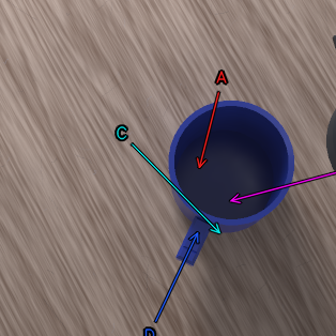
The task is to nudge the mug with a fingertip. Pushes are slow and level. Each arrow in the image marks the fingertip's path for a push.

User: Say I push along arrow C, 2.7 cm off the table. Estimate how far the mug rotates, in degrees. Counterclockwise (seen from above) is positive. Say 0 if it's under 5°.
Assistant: 57
